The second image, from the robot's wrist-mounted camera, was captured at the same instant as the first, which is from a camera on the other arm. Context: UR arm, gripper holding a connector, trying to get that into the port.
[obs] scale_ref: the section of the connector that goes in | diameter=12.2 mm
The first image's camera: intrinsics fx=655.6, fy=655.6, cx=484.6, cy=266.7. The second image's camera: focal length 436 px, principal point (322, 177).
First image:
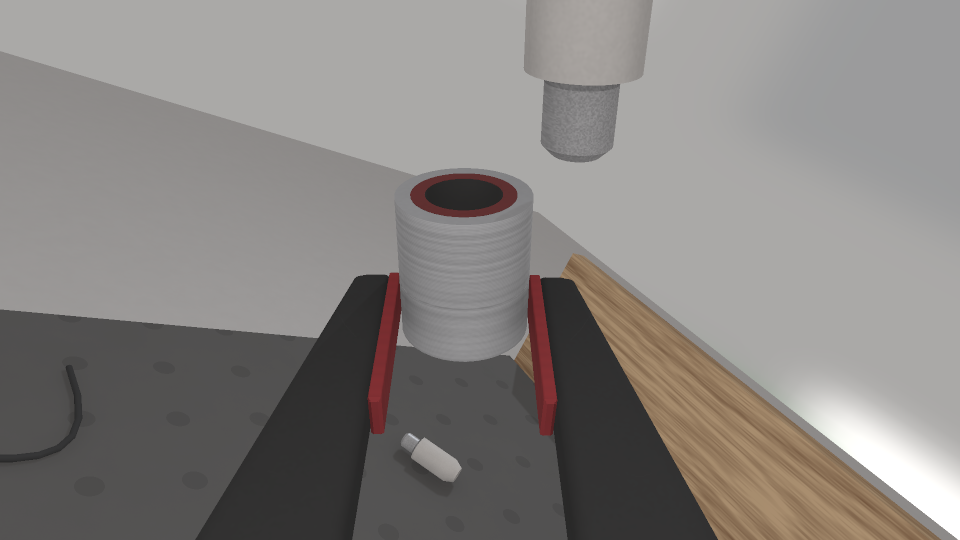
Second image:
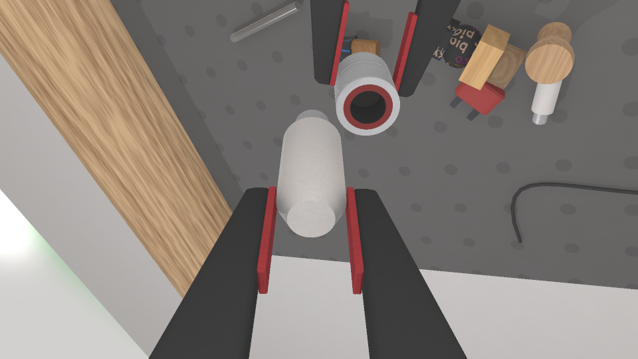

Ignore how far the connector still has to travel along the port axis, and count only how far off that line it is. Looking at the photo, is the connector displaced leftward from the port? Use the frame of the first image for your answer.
No

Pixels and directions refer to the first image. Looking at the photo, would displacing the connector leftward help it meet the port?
Yes

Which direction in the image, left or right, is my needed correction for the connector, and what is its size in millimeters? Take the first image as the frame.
Left, 18.4 mm

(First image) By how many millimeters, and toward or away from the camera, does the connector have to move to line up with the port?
8.3 mm toward the camera.

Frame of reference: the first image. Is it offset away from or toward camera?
Away
